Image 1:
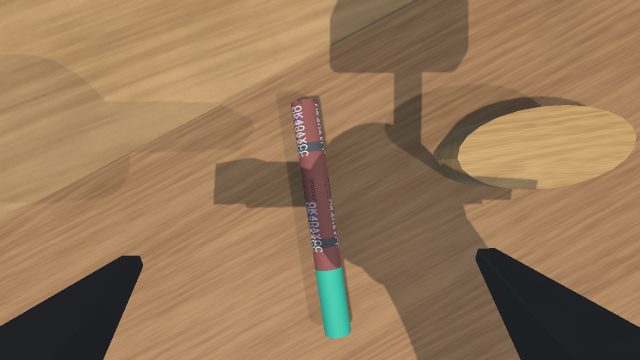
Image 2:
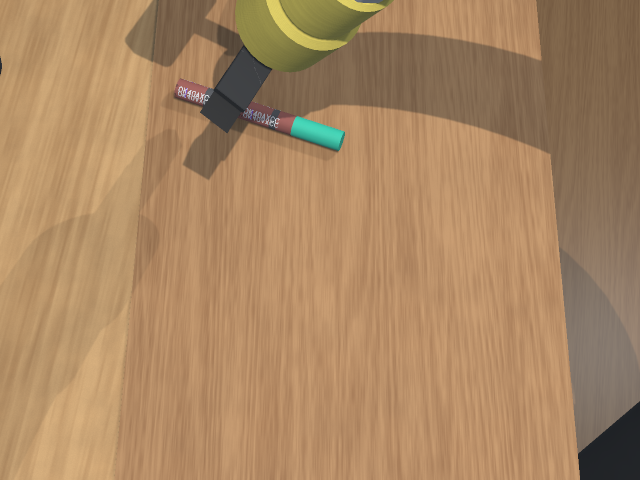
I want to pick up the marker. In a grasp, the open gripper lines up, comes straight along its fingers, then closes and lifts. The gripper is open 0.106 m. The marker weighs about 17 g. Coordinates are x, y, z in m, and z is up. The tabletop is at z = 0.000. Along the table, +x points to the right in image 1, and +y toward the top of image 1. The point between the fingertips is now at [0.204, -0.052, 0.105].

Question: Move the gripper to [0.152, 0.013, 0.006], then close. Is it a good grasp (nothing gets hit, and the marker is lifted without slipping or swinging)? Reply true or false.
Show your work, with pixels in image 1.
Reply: Open fingertips: [134, 110] and [312, 109]
Their height above the table: 0.006 m
Way in: a finger hits the marker at [313, 119].
Answer: false
